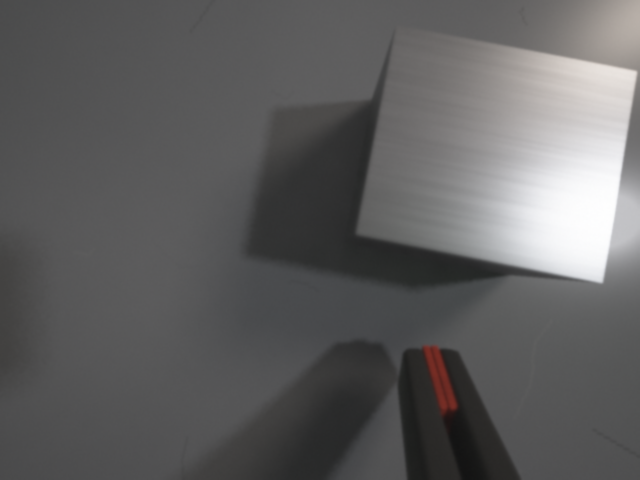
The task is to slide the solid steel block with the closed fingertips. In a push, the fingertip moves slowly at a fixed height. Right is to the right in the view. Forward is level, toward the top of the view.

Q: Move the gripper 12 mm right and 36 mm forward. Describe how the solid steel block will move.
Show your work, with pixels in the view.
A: The push goes from [425, 364] to [480, 196].
In the view, it goes mostly up.
The center of mass is at [463, 172]. Projected to the push's height, it's at [458, 175].
The push's line passes right of the center of mass.
Pushing up, right of the center of mass, turns it counterclockwise.
Answer: It slides, and turns counterclockwise by about 15° (seen from above).

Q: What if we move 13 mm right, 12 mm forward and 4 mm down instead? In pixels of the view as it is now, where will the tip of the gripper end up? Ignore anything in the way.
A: [478, 307]
